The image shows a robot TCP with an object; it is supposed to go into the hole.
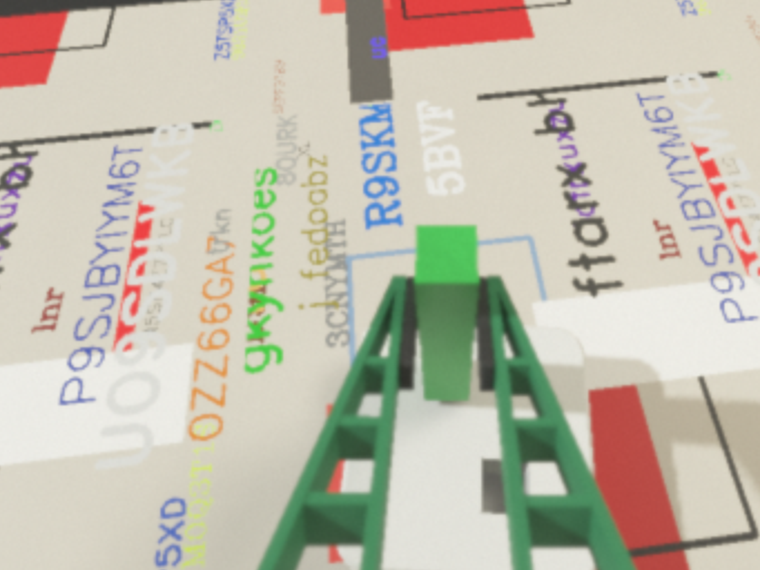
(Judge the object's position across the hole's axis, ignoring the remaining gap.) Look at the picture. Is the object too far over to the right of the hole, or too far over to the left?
left

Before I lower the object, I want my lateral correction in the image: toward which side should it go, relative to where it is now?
The right.

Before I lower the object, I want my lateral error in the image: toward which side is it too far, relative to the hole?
The left.

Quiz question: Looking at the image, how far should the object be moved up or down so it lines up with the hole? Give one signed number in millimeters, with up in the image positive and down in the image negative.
-19.9 mm
